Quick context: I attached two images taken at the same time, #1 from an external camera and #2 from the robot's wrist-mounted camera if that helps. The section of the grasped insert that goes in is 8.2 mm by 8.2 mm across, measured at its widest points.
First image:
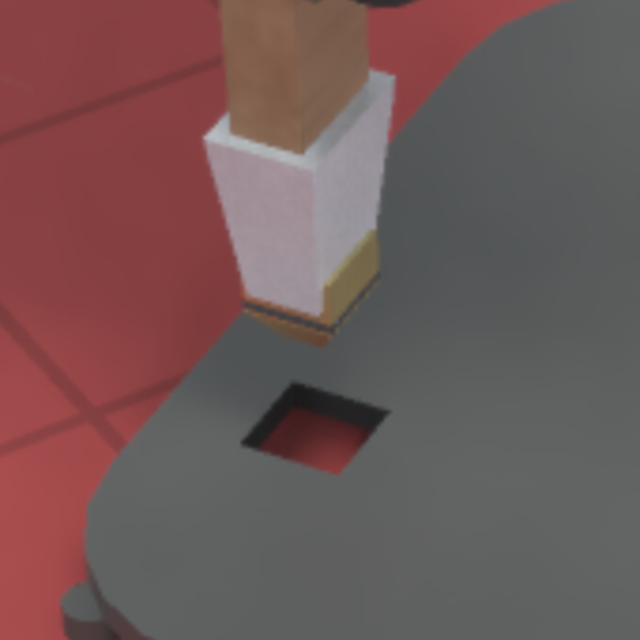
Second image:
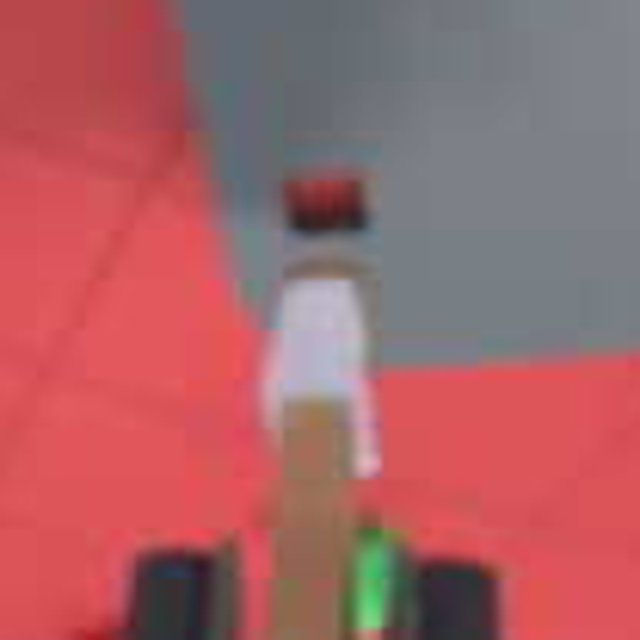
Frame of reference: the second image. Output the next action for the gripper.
It's lined up and straight, so slide it straight in.
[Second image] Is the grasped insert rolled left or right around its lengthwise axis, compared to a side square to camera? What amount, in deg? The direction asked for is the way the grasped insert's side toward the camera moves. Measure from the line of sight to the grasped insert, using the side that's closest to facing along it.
Hard to tell from this view: somewhere between 24.0° left and 4.0° right. A closer look or another angle would help.
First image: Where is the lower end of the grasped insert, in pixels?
(313, 328)
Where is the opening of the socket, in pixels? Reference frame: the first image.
(315, 427)
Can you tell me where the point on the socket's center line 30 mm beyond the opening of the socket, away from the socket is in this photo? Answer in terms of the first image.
(299, 140)
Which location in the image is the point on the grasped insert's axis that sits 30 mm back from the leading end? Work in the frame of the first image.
(295, 32)
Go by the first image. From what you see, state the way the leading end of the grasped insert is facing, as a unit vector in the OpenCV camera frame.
[-0.04, 0.76, 0.65]
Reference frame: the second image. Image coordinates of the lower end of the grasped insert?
(326, 272)
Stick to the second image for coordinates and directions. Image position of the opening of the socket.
(325, 205)
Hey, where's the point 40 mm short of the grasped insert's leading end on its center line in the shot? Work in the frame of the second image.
(315, 579)
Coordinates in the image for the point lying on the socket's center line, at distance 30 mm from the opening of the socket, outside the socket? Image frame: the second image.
(318, 407)
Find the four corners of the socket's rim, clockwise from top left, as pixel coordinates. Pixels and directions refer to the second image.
(280, 178), (362, 173), (369, 232), (290, 236)
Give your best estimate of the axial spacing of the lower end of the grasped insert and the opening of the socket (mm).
10.7 mm
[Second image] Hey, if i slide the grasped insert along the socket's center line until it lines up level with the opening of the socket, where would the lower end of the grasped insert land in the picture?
(328, 205)
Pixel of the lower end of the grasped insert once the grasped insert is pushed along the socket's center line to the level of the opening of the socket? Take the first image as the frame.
(318, 428)
